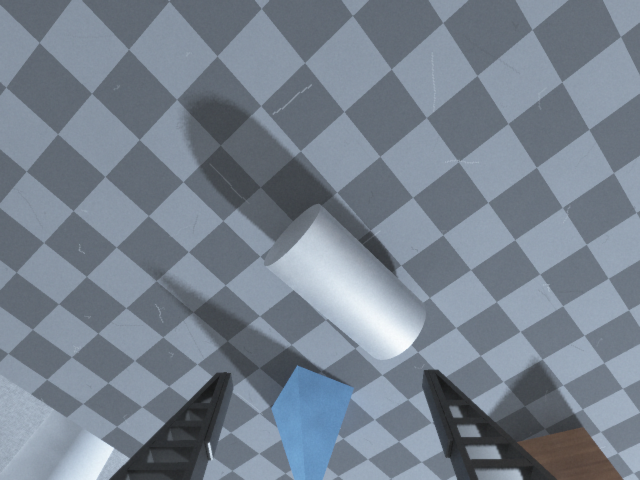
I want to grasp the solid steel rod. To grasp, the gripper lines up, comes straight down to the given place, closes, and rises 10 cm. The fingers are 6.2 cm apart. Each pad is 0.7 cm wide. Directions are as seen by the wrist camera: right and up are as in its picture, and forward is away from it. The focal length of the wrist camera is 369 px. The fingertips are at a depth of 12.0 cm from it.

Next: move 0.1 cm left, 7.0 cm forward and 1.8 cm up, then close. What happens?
A finger hits the solid steel rod on the way in.
